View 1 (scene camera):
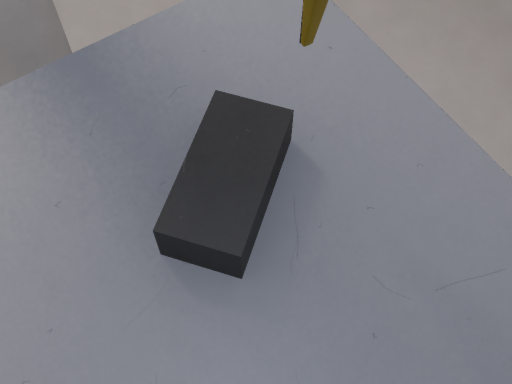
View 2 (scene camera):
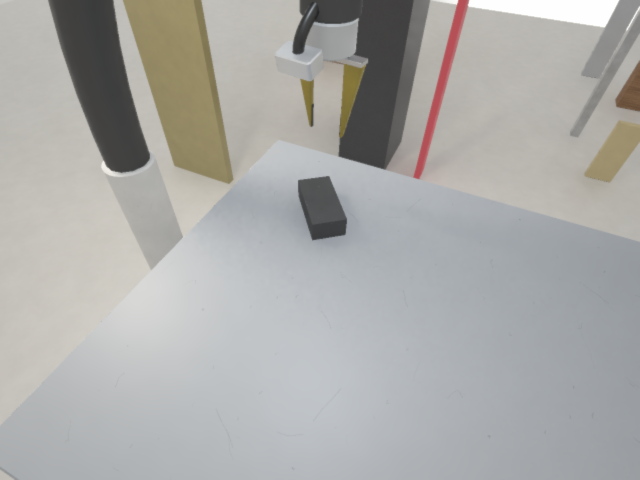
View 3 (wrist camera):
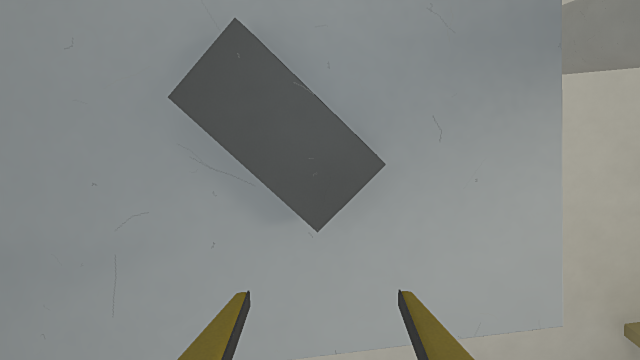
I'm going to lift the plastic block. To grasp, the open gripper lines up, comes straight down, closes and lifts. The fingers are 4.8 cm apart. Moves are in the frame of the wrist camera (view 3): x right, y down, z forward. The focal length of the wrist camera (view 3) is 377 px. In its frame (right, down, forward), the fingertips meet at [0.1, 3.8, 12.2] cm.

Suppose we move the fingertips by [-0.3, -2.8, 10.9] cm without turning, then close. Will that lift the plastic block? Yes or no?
No

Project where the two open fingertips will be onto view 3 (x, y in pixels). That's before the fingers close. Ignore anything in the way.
[278, 196] and [356, 195]

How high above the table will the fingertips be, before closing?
1.0 cm

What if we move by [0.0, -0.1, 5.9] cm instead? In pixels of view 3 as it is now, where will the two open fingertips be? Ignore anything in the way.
[272, 256] and [372, 256]

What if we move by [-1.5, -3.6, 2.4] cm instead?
[223, 186] and [347, 185]
